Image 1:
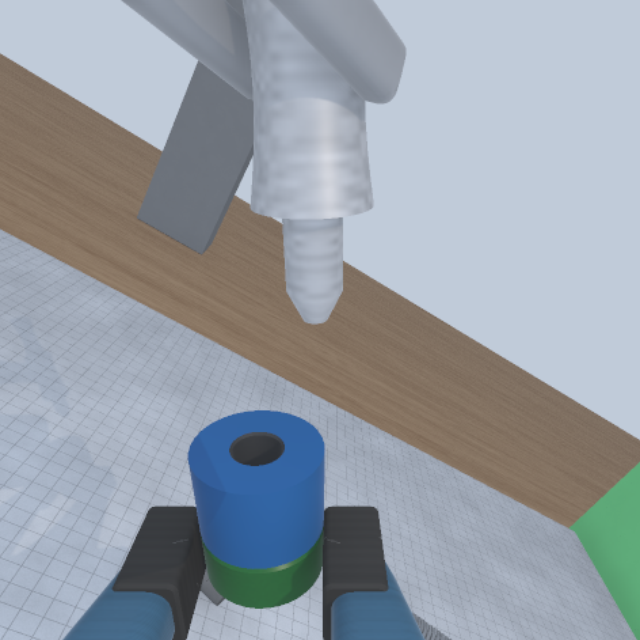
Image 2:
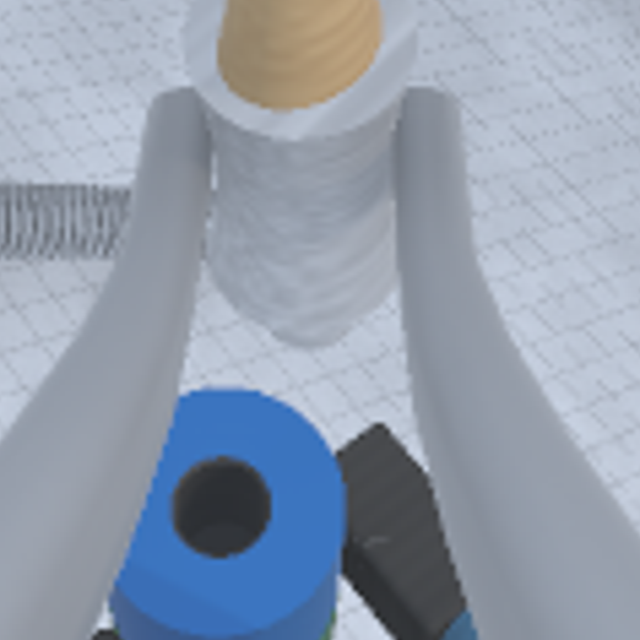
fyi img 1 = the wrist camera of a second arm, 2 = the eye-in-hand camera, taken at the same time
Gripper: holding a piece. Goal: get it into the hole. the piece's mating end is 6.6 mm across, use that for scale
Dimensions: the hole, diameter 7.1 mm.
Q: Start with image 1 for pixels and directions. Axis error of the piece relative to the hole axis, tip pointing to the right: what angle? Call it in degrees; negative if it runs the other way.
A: +1.5

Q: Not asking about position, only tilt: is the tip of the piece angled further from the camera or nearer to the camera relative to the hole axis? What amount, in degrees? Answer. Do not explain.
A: nearer, 1.5°

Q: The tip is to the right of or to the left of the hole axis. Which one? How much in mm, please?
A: right, 8.2 mm

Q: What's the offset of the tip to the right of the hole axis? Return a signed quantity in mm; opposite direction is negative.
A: +8.2

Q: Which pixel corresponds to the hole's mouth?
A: [257, 448]

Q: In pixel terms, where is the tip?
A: [315, 319]

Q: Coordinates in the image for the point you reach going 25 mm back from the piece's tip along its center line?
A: [308, 73]

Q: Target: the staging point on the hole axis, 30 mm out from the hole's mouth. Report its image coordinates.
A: [240, 231]

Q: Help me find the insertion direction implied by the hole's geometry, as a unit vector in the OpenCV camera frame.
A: [-0.01, 0.83, 0.56]

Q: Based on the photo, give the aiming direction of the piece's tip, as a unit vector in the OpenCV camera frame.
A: [0.02, 0.84, 0.54]

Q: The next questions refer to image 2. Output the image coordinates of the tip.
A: [310, 329]

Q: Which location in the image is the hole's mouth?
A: [221, 506]

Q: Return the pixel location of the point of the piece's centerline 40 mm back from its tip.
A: [299, 5]

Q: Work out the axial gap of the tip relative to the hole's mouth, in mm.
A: 19.7 mm

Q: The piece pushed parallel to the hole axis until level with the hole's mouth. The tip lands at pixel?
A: [305, 441]

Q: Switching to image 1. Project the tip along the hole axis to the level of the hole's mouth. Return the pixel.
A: [315, 447]

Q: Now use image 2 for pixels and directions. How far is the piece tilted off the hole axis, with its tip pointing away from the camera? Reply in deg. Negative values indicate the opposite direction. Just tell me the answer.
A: -0.2
